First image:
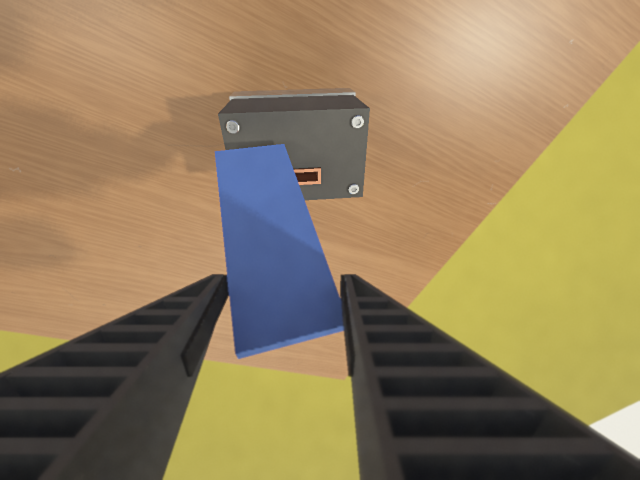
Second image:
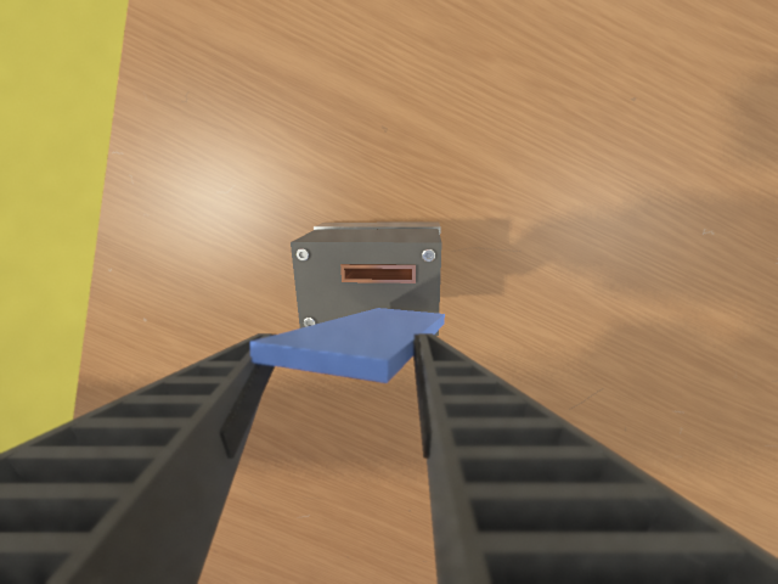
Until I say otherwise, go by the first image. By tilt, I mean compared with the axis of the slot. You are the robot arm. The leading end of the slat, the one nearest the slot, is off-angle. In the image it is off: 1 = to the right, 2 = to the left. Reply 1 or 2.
2
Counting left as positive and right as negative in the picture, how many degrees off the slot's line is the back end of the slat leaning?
-14°
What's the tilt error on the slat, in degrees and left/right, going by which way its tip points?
14° left
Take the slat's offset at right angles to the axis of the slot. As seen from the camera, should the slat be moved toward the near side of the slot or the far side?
far
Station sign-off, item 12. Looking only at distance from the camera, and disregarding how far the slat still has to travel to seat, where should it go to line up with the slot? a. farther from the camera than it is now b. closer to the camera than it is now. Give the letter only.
a
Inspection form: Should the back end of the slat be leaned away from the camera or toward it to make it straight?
The back end should be leaned 14° toward the camera.
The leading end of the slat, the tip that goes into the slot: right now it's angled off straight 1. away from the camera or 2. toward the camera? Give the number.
2
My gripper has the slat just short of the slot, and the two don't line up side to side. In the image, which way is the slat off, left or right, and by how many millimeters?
Left, 18.3 mm
